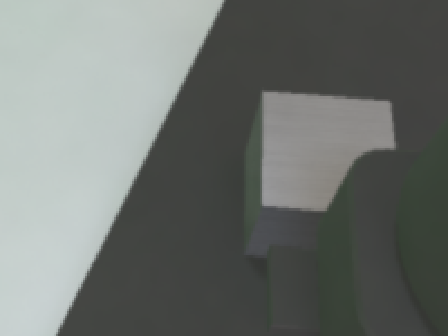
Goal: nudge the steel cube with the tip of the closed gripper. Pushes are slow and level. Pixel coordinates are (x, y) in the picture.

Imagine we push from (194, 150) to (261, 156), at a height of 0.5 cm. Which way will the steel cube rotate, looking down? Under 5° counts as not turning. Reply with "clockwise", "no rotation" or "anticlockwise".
clockwise
